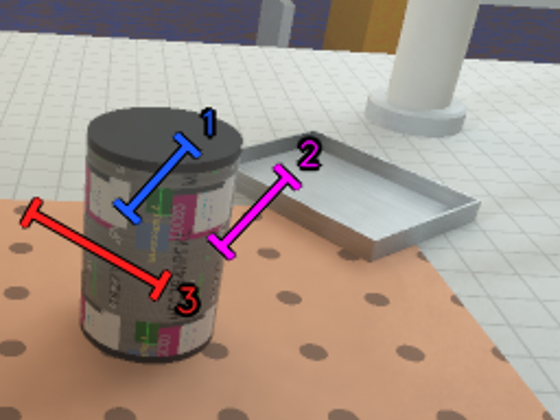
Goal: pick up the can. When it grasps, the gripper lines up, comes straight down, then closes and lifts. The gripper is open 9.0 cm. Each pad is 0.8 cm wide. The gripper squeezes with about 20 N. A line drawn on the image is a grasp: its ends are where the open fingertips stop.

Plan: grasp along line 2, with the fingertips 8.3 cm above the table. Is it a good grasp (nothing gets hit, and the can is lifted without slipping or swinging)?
No.
